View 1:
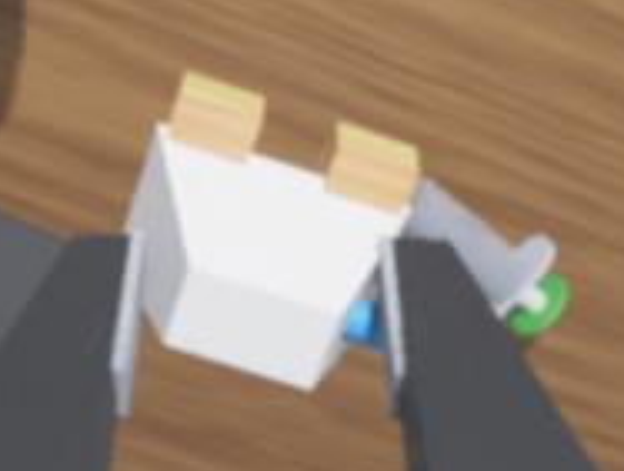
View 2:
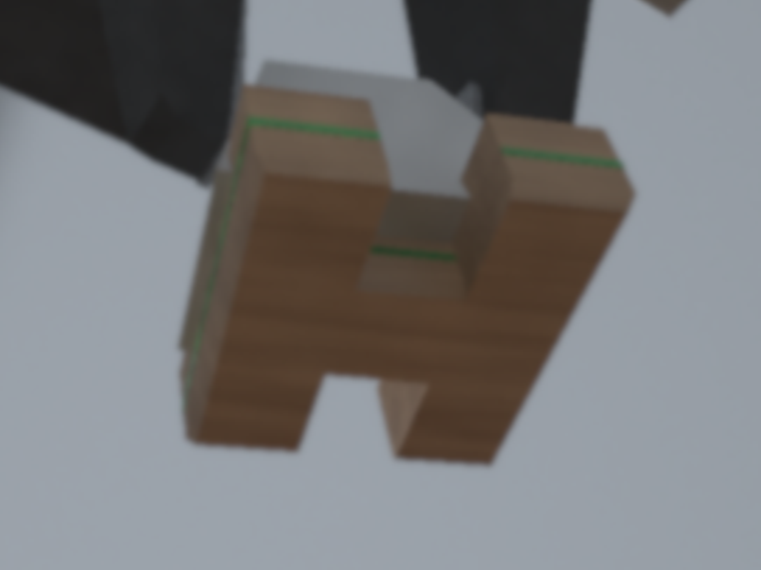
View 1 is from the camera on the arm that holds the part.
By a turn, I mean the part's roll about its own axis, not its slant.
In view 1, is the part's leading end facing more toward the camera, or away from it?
away

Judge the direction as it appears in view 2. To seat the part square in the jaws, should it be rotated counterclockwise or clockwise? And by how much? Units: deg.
clockwise, 18 deg

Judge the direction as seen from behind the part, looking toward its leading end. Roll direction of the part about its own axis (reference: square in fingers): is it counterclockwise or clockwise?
clockwise

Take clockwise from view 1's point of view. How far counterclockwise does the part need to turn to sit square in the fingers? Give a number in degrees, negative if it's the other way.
18
